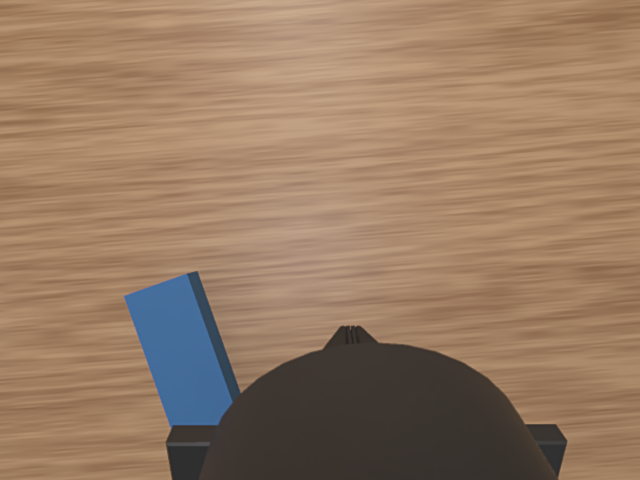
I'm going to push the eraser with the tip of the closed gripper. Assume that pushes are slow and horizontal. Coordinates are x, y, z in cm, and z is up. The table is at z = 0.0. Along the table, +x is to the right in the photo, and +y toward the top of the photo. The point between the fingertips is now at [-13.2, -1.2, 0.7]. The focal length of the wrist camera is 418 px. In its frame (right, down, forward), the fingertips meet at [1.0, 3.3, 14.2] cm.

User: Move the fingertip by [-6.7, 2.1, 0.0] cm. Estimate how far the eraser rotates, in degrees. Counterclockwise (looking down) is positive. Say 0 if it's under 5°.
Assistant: 28
